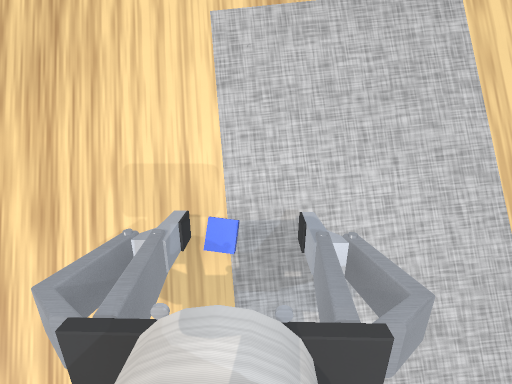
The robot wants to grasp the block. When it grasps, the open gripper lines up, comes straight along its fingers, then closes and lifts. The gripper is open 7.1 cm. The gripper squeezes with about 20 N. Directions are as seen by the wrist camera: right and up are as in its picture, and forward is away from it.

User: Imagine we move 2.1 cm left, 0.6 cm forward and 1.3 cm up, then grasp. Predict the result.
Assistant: The fingers miss it, and close on air.
